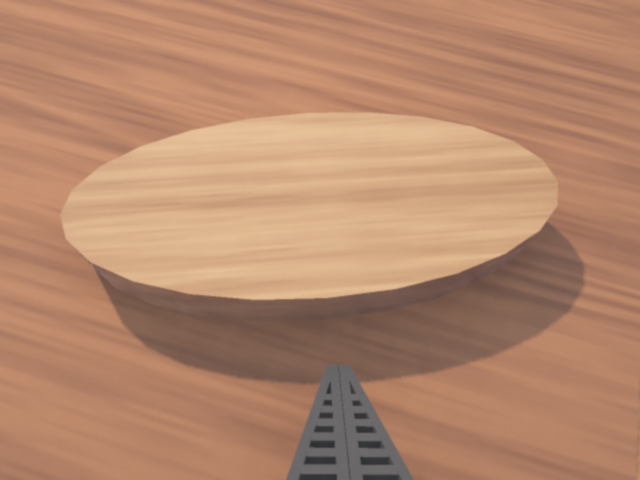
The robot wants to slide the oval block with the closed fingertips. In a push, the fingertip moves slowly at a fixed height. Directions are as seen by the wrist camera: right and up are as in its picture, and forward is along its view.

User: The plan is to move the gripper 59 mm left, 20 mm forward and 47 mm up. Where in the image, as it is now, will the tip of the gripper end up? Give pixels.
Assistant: (169, 239)

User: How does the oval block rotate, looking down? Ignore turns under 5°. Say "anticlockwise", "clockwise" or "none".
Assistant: clockwise
